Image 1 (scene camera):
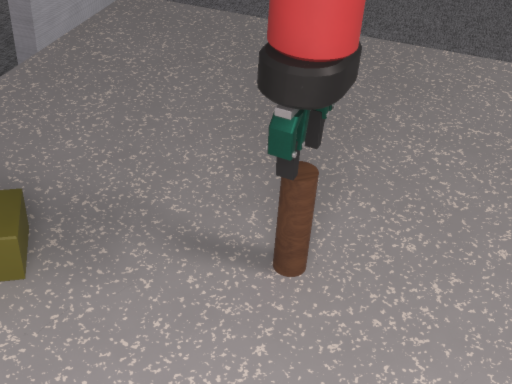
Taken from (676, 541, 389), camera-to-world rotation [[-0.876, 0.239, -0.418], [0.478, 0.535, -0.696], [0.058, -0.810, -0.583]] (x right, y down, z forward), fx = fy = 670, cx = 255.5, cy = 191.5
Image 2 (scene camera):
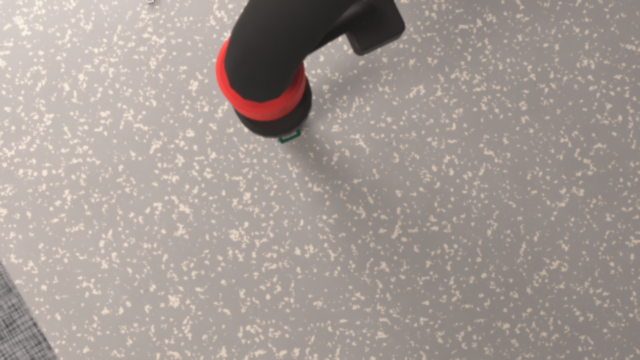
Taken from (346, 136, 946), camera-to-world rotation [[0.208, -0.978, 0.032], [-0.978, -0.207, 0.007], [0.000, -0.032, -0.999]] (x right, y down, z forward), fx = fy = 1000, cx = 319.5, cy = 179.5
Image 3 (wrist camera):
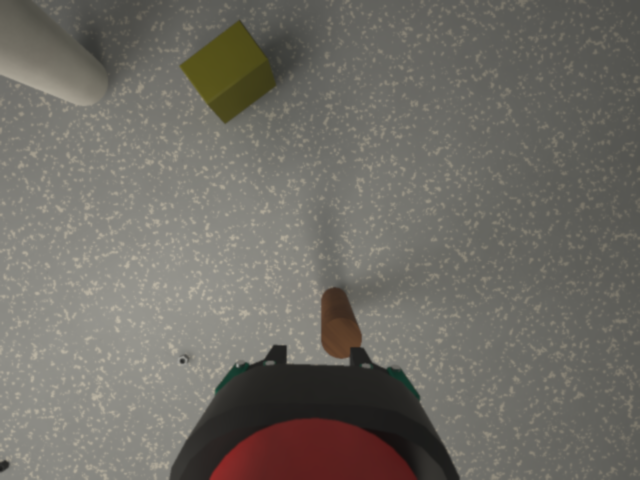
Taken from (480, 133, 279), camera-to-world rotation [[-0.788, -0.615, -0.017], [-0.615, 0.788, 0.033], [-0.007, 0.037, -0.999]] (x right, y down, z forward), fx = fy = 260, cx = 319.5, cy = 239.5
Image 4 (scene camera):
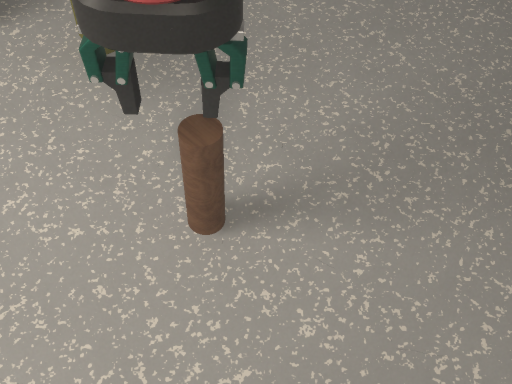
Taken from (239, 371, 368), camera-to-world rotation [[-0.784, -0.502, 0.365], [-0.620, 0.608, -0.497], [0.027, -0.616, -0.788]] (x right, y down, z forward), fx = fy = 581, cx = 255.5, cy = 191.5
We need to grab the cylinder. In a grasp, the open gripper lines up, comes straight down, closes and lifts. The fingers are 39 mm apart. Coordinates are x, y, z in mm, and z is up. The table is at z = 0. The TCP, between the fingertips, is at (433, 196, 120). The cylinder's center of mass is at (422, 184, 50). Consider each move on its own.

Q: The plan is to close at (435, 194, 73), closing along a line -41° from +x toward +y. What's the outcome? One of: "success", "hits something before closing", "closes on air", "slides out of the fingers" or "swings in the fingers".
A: slides out of the fingers

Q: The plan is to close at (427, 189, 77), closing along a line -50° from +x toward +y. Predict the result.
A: It's held firmly, and lifts cleanly.

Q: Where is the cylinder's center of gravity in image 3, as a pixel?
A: (337, 315)

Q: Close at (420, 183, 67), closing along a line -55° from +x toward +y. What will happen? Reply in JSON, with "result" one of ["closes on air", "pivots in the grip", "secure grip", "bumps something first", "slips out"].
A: {"result": "secure grip"}

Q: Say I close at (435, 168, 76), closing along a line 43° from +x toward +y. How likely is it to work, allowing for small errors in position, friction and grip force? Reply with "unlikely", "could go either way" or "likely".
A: unlikely

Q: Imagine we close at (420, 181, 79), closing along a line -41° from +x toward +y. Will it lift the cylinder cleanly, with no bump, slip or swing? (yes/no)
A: yes

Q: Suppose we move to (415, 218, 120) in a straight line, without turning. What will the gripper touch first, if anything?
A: Nothing

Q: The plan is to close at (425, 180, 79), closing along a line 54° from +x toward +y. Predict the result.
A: It's held firmly, and lifts cleanly.

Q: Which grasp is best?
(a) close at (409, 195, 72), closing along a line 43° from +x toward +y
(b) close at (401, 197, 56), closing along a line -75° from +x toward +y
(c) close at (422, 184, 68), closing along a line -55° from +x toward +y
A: (c)

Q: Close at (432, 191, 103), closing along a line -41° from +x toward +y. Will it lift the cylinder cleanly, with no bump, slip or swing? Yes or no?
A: No

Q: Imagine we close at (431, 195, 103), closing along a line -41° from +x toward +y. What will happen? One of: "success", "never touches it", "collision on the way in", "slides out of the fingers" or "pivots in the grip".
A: never touches it

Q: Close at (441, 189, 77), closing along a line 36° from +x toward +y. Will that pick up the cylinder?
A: No
